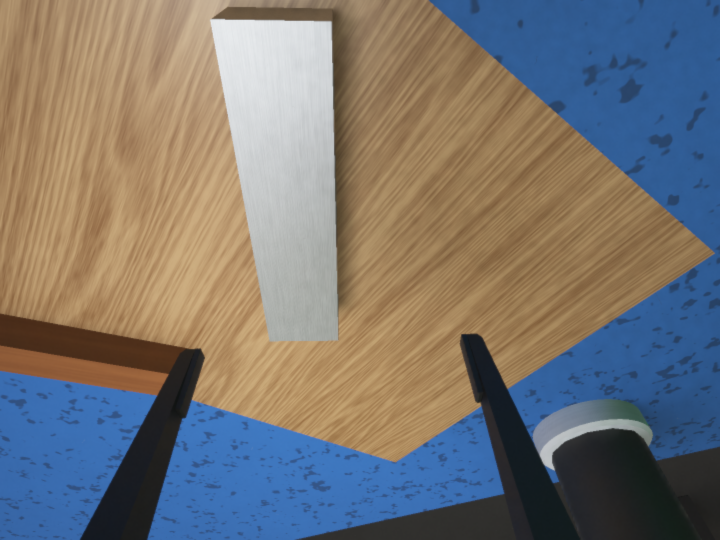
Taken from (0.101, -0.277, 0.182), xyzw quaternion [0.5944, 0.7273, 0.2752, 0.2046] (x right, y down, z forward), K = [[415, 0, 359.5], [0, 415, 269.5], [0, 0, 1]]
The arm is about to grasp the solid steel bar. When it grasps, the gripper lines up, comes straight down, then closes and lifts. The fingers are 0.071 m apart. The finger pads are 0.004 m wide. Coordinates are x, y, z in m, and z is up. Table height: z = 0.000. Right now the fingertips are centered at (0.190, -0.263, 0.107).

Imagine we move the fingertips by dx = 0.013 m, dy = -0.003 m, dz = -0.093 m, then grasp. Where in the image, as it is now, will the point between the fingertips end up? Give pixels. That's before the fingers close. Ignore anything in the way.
(325, 207)

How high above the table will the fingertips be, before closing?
0.015 m

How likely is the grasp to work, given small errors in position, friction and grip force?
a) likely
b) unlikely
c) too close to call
c
